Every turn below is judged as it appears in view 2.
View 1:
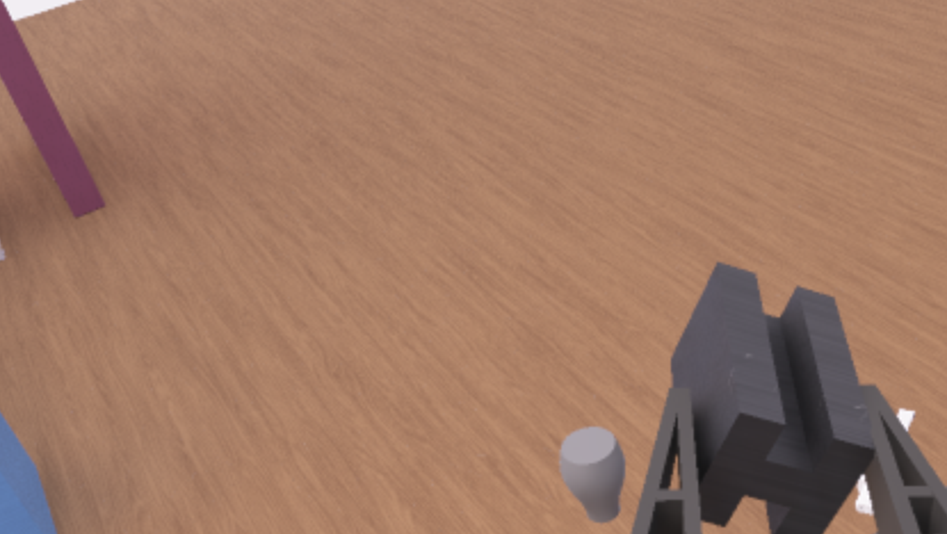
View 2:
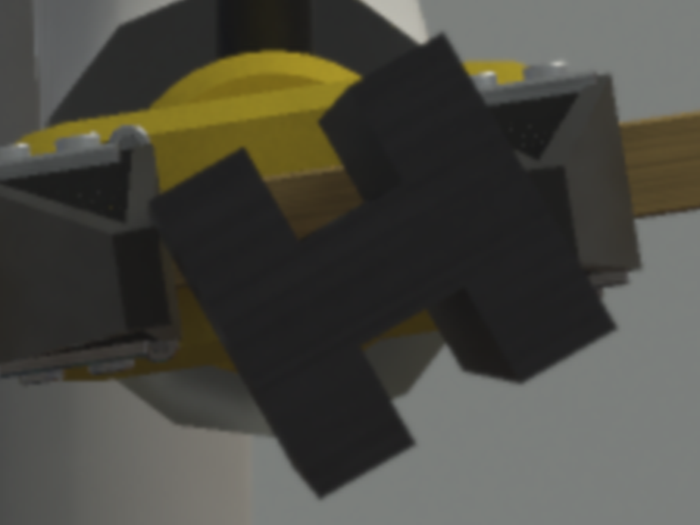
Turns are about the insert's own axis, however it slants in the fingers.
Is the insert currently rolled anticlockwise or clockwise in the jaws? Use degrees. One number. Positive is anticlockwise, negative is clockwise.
21.2
